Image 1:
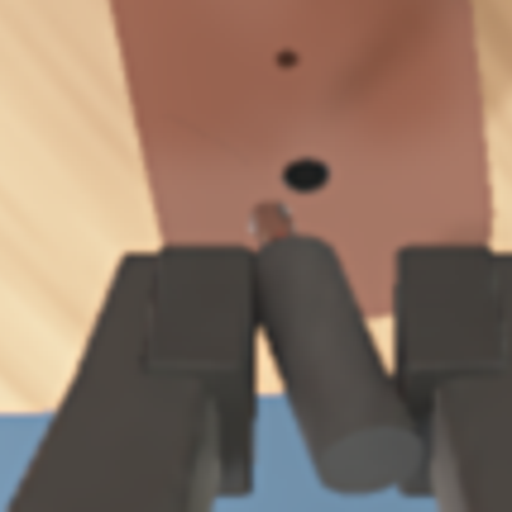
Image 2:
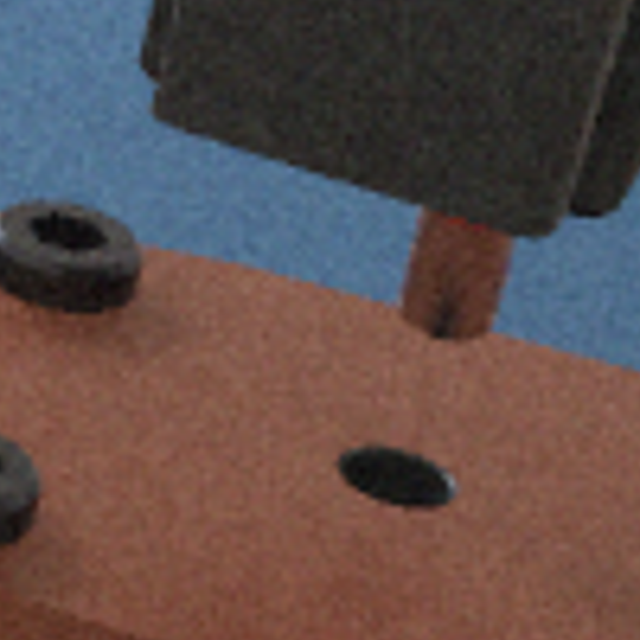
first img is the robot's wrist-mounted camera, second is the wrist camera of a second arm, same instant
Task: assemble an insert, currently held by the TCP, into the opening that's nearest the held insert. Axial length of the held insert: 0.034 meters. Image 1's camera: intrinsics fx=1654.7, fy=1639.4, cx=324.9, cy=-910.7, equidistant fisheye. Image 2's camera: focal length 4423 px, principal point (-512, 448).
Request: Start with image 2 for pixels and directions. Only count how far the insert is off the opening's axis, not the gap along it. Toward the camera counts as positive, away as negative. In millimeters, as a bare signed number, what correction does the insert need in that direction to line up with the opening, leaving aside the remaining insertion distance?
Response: 4
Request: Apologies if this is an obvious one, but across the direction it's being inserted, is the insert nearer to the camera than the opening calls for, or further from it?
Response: further
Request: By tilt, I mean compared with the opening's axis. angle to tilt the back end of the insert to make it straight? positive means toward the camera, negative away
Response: -9.8°
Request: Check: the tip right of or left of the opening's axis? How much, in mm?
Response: 0 mm
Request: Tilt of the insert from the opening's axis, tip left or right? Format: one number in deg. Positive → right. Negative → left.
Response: 1.3
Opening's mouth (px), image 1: (306, 175)
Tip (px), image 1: (268, 215)
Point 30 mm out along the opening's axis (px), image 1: (334, 387)
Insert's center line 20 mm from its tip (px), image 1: (324, 353)
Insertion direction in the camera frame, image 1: [-0.08, 0.00, 1.00]
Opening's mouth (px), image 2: (397, 476)
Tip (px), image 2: (445, 313)
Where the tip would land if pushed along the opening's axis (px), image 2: (411, 433)
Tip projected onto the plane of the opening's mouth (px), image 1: (265, 180)
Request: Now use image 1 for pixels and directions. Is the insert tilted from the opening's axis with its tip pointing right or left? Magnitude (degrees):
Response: 9.8° left
